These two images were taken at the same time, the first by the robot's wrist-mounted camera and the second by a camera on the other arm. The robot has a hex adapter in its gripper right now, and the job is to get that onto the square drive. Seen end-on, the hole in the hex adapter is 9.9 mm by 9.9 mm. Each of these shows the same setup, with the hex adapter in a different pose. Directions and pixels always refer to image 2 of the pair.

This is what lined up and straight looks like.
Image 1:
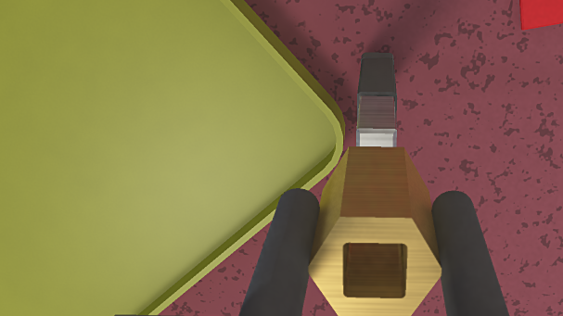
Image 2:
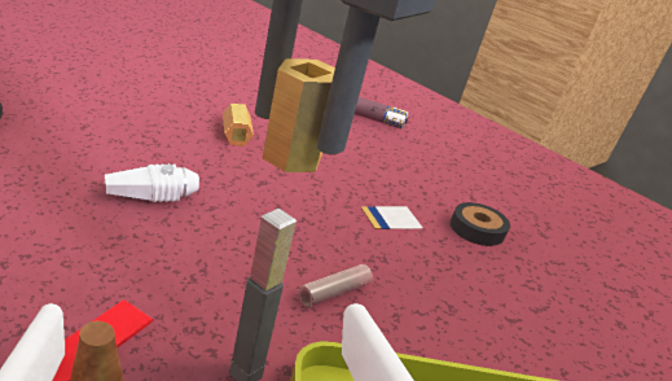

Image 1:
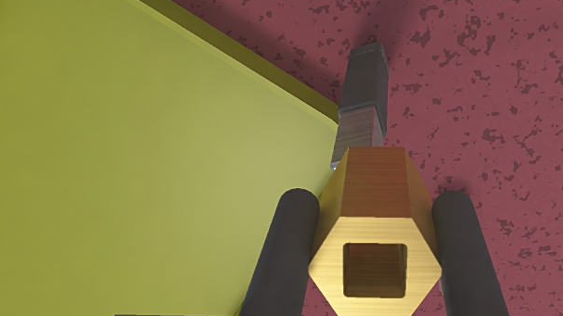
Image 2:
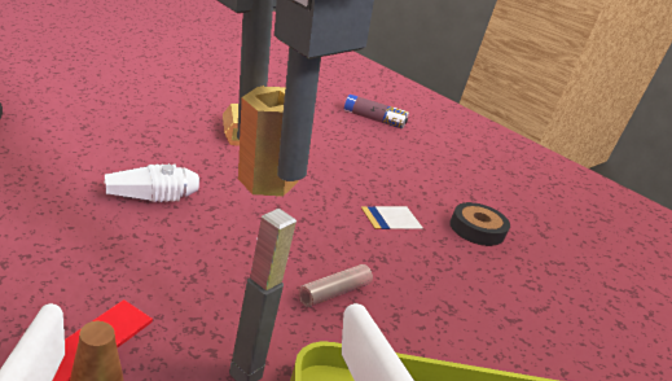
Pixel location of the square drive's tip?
(279, 216)
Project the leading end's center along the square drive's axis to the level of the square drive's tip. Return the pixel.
(262, 211)

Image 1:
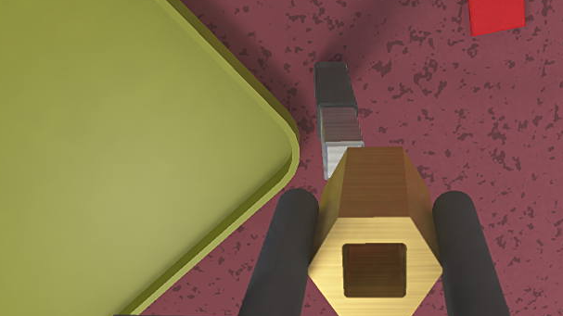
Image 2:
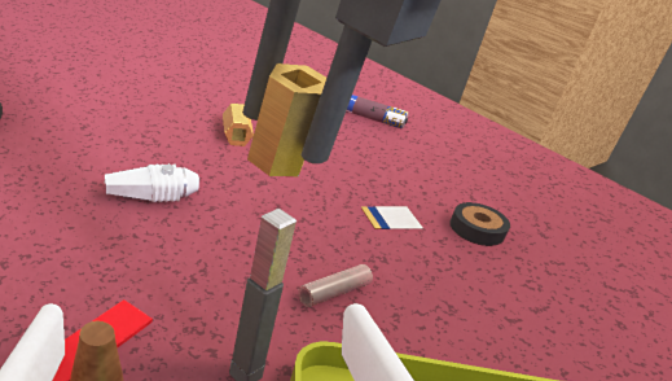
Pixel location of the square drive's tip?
(279, 216)
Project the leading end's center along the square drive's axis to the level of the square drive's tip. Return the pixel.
(265, 211)

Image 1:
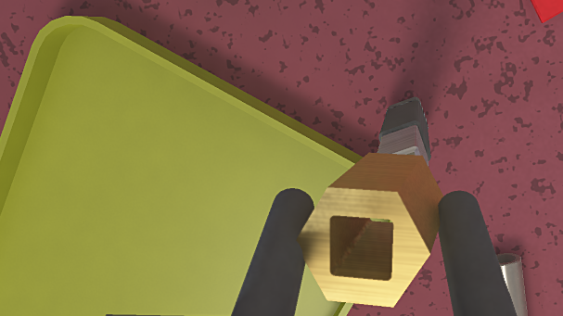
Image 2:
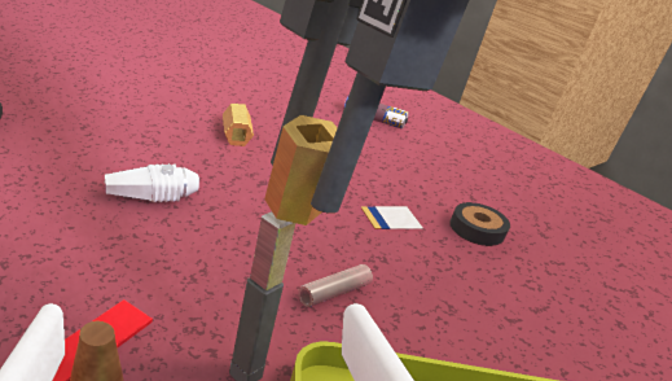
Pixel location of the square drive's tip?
(279, 216)
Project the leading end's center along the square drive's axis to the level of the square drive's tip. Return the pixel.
(290, 217)

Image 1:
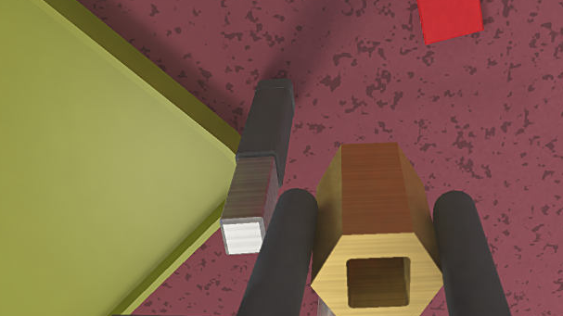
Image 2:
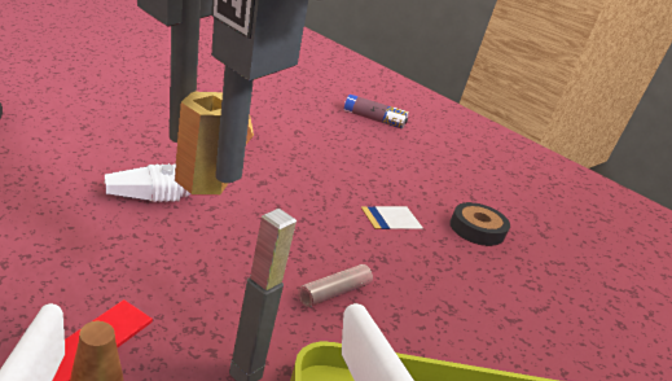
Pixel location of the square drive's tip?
(279, 216)
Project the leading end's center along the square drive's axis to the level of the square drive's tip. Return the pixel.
(200, 191)

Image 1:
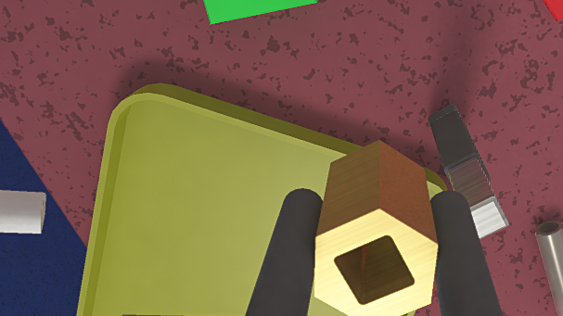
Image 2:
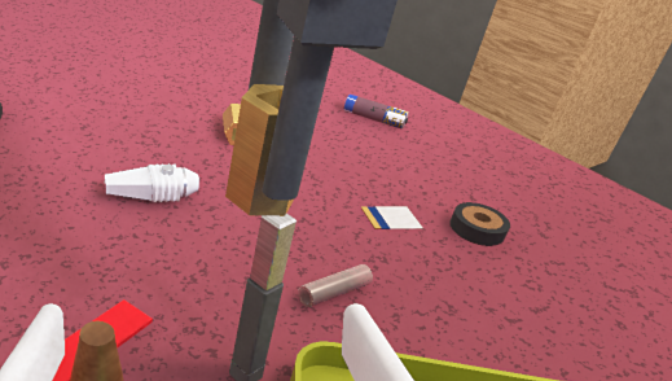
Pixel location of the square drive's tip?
(279, 216)
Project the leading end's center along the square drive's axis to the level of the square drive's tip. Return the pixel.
(246, 268)
